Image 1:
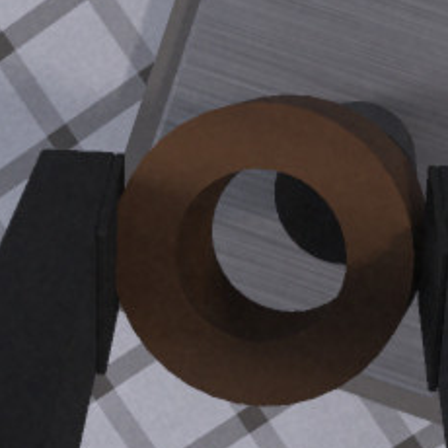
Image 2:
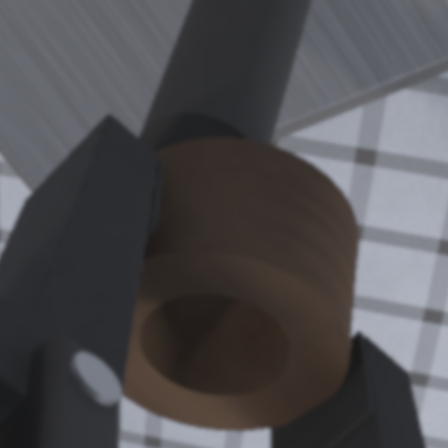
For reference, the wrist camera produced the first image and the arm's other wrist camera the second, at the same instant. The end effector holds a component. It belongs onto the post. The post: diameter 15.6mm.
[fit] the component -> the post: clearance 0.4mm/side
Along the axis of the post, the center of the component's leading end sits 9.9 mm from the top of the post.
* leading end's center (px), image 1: (289, 233)
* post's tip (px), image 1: (346, 193)
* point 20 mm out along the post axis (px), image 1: (340, 212)
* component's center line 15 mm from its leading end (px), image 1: (264, 251)
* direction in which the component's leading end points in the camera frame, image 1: [0.24, -0.10, 0.97]
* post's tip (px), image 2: (197, 165)
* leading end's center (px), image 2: (233, 230)
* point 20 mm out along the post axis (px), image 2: (160, 275)
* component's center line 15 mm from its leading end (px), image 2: (217, 326)
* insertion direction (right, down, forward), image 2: [0.25, -0.65, 0.71]
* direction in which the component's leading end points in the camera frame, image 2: [0.17, -0.71, 0.69]
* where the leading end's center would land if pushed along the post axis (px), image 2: (249, 177)
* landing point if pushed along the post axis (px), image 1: (295, 222)
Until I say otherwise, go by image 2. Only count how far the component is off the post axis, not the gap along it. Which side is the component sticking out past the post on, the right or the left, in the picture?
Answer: right
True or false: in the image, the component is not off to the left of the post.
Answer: True
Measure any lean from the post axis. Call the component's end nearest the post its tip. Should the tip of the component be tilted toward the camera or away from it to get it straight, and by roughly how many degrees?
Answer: Away from the camera, 2.2°
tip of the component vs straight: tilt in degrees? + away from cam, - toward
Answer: -2.2°
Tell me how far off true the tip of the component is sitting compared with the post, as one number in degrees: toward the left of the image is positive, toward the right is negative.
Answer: 5.1°
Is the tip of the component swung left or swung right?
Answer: It's swung left.
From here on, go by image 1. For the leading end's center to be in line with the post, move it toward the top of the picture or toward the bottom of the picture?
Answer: up
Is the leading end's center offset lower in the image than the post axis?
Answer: yes
